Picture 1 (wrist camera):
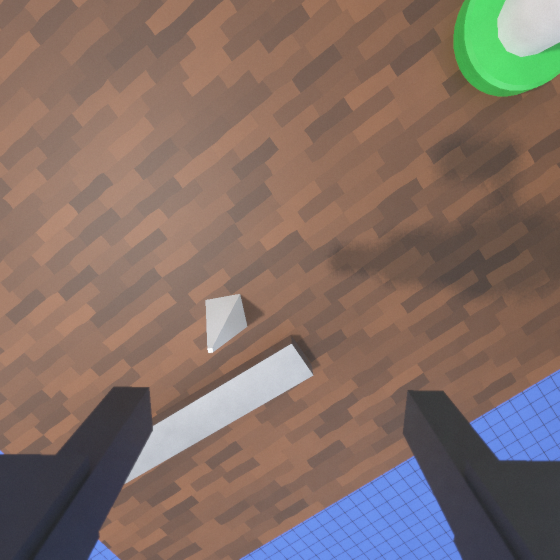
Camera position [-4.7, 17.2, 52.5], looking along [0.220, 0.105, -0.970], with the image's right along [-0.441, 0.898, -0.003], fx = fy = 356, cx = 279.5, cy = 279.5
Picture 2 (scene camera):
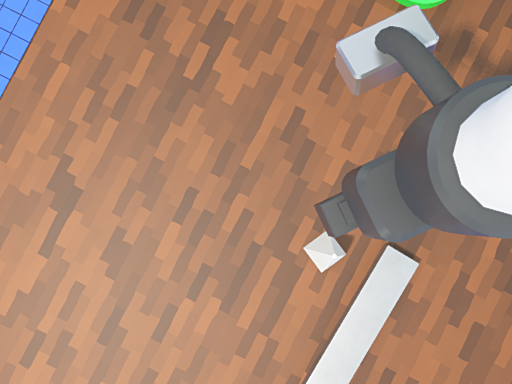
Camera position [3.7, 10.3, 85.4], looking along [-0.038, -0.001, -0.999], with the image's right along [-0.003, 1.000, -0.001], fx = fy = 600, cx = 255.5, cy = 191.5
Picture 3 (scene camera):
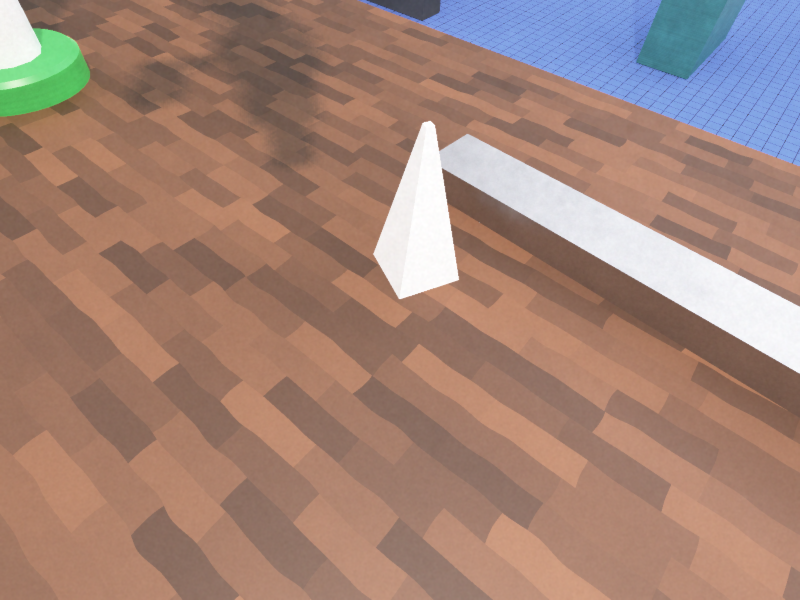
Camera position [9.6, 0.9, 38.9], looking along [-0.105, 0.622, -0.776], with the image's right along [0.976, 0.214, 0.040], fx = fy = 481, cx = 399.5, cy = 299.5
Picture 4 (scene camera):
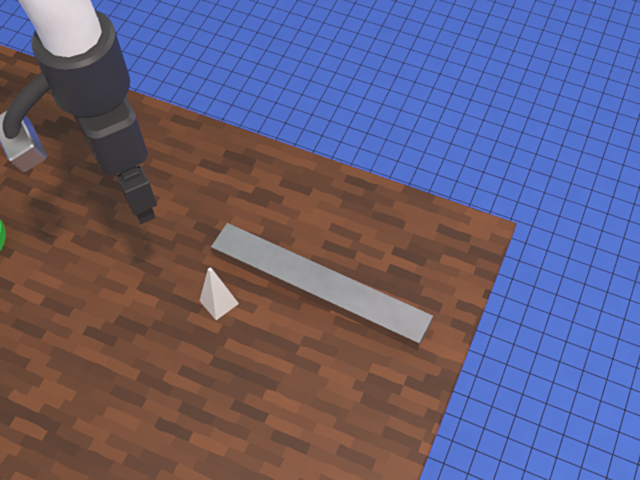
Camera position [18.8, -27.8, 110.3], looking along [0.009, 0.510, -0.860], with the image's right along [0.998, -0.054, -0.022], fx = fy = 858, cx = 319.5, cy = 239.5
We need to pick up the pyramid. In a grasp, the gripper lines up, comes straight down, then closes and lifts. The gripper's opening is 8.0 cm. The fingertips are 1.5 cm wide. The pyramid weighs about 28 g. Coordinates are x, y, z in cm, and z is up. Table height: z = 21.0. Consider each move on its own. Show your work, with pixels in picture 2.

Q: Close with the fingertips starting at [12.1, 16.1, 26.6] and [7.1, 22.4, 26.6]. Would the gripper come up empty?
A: Open fingertips: [316, 302] and [380, 250]
Their height above the table: 5.6 cm
Way in: clear.
Between the pads: nothing. They close 1.3 cm to the side of it.
Answer: Yes.

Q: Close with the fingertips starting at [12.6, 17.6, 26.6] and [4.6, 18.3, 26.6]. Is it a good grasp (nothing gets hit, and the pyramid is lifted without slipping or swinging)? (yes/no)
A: Open fingertips: [332, 307] and [339, 225]
Their height above the table: 5.6 cm
Way in: clear.
The fingers overlap it by 2.3 cm from their tips.
Width at the pads: 1.5 cm
Once gripped, the pads press on it about 15° from head-on.
Weight: about 28 g
Center of mass: [327, 252], 0.2 cm horizontally from the middle of where it's gripped
The pads can hold that.
Answer: yes

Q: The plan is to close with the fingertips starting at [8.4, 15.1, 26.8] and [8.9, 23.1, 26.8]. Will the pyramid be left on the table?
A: Open fingertips: [306, 264] and [388, 268]
Their height above the table: 5.8 cm
Way in: clear.
The fingers overlap it by 1.9 cm from their tips.
They only catch its edge, so the first finger pushes it aside.
Answer: Yes

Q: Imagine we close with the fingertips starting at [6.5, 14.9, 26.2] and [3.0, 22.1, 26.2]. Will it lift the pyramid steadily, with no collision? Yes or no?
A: Open fingertips: [303, 243] and [376, 208]
Their height above the table: 5.2 cm
Way in: clear.
Between the pads: nothing. They close 0.5 cm to the side of it.
Answer: No
